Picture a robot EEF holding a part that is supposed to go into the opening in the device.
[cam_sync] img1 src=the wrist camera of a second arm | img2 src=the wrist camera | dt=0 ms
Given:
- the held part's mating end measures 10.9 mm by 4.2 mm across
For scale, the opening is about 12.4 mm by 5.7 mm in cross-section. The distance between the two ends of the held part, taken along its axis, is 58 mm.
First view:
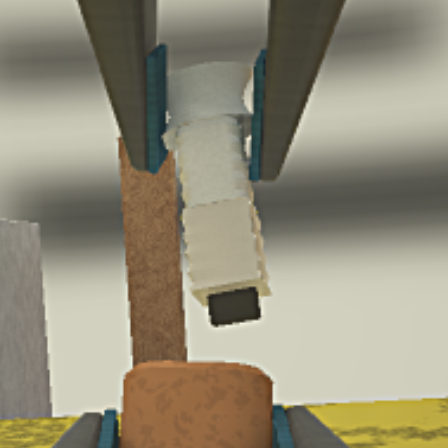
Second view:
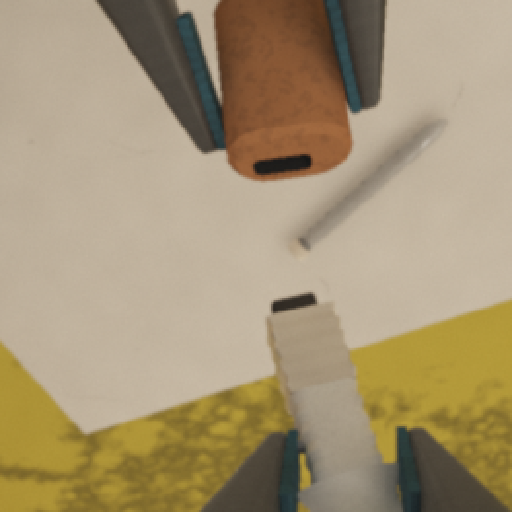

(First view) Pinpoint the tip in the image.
[236, 321]
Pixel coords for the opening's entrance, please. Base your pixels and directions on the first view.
[209, 374]
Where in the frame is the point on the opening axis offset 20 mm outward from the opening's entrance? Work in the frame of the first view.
[213, 269]
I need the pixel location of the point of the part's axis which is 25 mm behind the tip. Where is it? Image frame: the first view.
[220, 212]
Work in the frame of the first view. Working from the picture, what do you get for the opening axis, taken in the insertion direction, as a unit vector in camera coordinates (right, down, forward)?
[-0.06, 0.95, -0.32]
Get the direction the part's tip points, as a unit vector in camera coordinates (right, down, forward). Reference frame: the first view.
[0.11, 0.95, -0.28]
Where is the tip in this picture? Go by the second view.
[292, 300]
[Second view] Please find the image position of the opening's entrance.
[282, 164]
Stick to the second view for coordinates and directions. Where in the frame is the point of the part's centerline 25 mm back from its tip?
[322, 396]
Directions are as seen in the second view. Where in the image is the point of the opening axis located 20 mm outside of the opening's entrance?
[293, 248]
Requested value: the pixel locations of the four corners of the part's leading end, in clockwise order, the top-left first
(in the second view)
[270, 301], [313, 291], [313, 299], [270, 309]
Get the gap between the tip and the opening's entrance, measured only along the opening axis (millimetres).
18
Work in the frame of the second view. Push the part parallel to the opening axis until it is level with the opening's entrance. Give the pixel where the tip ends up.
[283, 231]
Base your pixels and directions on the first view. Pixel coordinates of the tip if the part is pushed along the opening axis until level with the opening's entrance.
[233, 406]
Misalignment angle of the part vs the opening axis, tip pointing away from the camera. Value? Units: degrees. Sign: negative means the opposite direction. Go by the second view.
4
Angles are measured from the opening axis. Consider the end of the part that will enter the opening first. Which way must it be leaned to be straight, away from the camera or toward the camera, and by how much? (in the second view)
Toward the camera, 4°
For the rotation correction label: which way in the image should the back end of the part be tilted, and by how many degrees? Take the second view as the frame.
Left, 9°
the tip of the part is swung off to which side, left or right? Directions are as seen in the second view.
left
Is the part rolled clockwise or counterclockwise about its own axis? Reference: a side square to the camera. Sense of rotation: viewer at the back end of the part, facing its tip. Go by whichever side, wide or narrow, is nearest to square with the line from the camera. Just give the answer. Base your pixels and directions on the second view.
clockwise
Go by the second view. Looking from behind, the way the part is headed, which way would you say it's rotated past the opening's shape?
Clockwise.
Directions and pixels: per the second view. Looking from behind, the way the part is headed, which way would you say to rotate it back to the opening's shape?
Counterclockwise.
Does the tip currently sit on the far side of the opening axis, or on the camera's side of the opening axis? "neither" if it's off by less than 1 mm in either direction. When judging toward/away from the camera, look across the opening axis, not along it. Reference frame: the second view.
far side
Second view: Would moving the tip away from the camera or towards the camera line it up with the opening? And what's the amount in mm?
27 mm towards
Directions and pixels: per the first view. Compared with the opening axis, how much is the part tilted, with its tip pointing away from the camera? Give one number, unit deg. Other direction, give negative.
3
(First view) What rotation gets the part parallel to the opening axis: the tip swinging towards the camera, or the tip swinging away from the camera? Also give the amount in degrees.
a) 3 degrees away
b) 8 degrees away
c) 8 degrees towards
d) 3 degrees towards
d
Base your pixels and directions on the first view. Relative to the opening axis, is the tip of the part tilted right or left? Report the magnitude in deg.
10 degrees right
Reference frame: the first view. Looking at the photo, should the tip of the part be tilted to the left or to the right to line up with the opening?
To the left.
